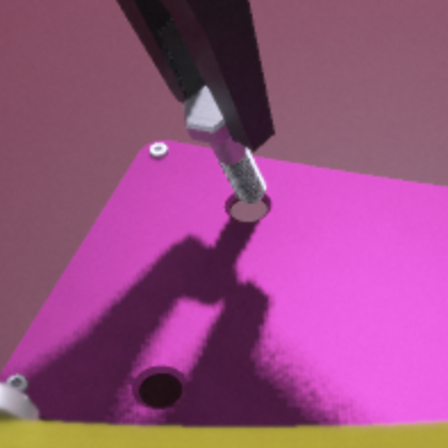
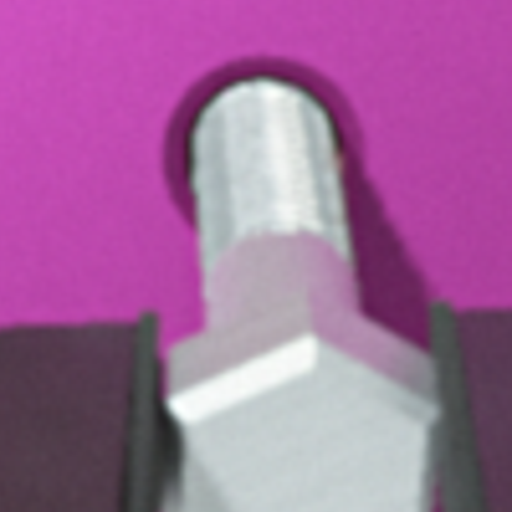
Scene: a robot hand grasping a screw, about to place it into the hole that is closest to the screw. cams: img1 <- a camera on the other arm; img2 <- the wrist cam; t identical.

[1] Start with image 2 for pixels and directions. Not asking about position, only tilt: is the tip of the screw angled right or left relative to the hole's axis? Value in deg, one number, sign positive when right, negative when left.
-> -2
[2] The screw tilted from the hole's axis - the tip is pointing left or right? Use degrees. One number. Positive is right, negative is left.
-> -2
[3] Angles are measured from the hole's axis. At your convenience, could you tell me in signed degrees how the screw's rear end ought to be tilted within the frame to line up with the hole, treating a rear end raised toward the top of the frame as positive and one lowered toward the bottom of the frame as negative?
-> +16°
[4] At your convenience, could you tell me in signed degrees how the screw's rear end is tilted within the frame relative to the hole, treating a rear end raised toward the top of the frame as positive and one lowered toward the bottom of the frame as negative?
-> -16°
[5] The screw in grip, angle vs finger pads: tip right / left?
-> left
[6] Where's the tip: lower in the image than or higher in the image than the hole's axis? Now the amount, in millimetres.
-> higher, 1.5 mm
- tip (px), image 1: (251, 191)
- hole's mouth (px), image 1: (248, 205)
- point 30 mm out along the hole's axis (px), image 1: (238, 117)
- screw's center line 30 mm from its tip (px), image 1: (217, 122)
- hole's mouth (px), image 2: (264, 157)
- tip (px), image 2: (263, 143)
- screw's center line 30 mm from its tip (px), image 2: (294, 411)
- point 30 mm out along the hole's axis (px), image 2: (271, 261)
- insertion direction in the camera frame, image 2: [-0.03, -0.27, 0.96]
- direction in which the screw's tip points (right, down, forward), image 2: [-0.06, -0.53, 0.85]
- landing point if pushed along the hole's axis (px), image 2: (262, 132)
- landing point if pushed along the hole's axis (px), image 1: (252, 202)
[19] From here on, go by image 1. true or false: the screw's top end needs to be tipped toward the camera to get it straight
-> false
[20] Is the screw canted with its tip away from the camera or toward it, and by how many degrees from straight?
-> Tip away from the camera, 11°
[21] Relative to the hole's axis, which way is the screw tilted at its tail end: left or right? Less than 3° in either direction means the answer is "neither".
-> left
